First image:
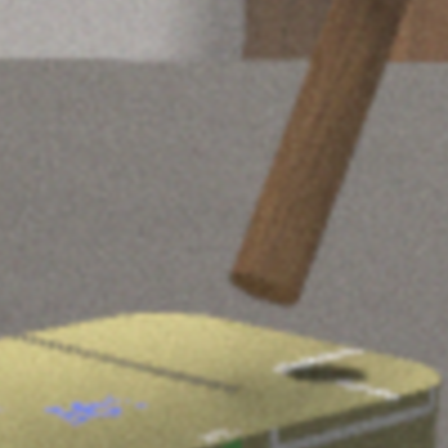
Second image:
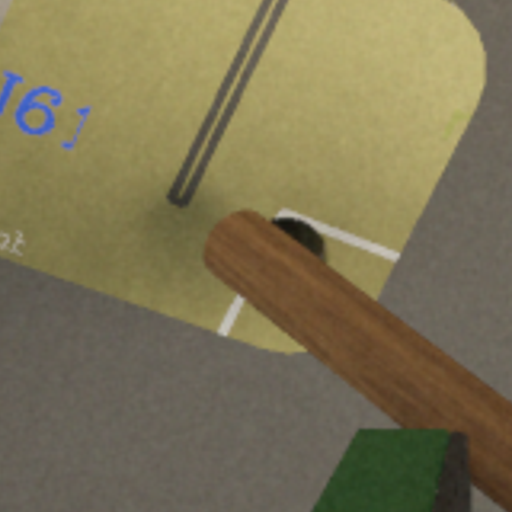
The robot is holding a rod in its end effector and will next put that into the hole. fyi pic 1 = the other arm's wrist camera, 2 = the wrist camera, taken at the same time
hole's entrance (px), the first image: x=325, y=372
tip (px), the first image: x=263, y=289
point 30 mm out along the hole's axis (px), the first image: x=343, y=59
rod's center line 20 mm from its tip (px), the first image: x=333, y=102
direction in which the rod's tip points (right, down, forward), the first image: [-0.35, 0.92, -0.16]
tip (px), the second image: x=235, y=243
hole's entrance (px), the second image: x=285, y=255
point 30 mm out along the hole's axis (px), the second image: x=310, y=397
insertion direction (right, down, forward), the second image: [-0.27, -0.32, 0.91]
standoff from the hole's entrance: 8.7 mm
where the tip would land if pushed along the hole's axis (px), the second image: x=231, y=209
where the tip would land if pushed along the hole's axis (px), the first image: x=259, y=379

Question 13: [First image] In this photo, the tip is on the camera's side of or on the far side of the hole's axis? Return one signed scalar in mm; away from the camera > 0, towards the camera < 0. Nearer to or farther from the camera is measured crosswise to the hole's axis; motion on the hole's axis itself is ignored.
-3.8

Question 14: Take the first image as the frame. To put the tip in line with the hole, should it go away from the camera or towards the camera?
away

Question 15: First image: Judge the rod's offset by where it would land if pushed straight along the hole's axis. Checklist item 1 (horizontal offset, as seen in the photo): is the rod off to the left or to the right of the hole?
Left

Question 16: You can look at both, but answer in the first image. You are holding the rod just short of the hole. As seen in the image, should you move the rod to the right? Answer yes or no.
Yes

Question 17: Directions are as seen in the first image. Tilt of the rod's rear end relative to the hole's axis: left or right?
right

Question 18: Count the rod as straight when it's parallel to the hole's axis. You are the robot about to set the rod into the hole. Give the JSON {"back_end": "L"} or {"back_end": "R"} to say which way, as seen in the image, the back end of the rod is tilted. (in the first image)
{"back_end": "R"}

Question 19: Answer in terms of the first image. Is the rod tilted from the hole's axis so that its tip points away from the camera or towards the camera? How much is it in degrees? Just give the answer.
towards, 30°

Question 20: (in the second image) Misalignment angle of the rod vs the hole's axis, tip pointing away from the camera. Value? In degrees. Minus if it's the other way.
-15

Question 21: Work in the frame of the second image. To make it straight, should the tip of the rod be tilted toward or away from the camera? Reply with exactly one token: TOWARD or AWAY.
AWAY
